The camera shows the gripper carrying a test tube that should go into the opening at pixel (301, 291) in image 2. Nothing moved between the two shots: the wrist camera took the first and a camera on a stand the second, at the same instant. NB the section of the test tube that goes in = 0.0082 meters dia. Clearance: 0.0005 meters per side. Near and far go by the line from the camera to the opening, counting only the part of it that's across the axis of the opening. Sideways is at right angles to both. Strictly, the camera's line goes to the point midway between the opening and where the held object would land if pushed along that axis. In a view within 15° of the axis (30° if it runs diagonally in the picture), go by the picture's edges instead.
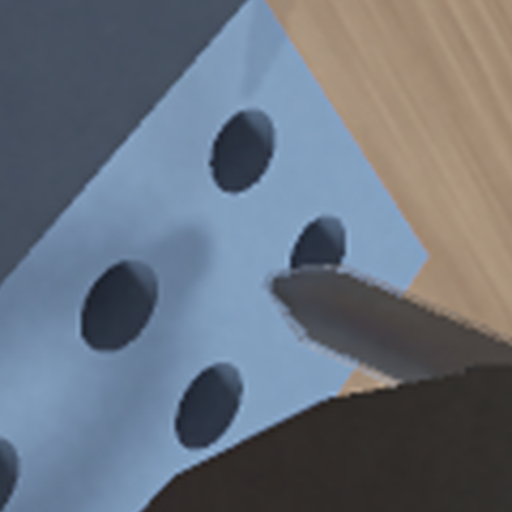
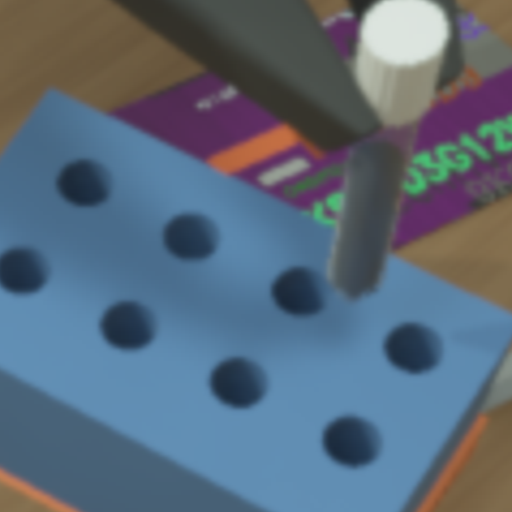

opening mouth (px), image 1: [120, 305]
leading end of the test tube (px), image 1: [270, 280]
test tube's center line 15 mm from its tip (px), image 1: [385, 331]
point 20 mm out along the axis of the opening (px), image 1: [268, 359]
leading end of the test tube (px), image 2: [351, 297]
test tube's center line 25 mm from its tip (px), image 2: [368, 213]
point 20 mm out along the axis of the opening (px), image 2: [322, 221]
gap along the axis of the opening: 10.9 mm
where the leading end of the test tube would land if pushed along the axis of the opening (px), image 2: [338, 334]
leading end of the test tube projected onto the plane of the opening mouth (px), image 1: [194, 255]
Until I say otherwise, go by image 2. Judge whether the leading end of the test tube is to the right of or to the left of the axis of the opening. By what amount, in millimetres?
7.5 mm right
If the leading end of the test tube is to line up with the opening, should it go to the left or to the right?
left
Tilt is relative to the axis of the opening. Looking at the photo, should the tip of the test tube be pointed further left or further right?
It should be pointed further left.
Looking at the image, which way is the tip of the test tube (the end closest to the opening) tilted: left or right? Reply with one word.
right
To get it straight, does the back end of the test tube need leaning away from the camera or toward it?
Away from the camera
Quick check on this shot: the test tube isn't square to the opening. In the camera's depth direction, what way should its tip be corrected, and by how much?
Toward the camera, 4°
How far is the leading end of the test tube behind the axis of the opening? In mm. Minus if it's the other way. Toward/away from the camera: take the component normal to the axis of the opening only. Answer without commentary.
-5.7
